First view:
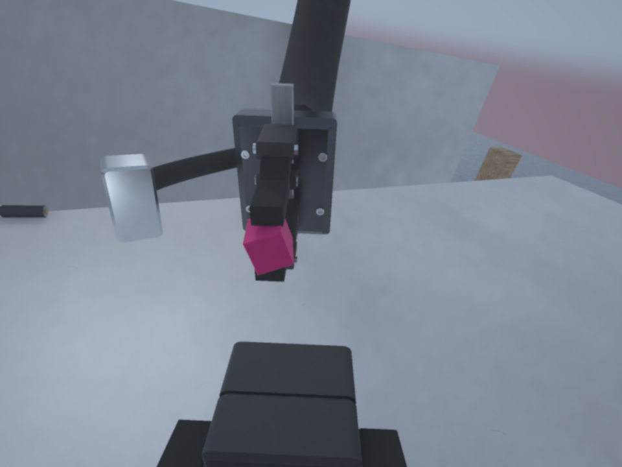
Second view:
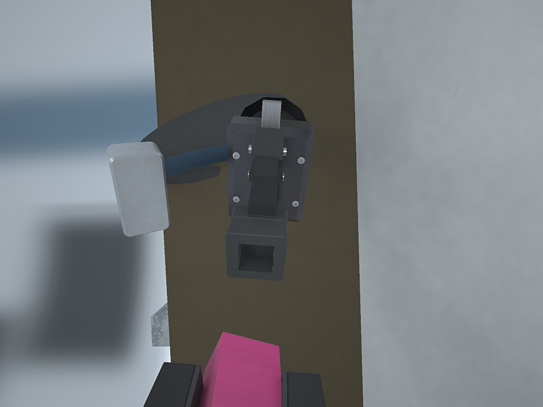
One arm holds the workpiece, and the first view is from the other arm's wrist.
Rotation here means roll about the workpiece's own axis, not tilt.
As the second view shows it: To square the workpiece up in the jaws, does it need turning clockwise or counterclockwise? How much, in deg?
19° counterclockwise
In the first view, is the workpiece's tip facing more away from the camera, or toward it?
toward
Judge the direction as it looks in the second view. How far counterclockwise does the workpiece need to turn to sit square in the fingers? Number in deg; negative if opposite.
+19
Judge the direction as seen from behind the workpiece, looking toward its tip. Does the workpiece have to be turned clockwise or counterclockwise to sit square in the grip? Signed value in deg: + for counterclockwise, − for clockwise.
+19
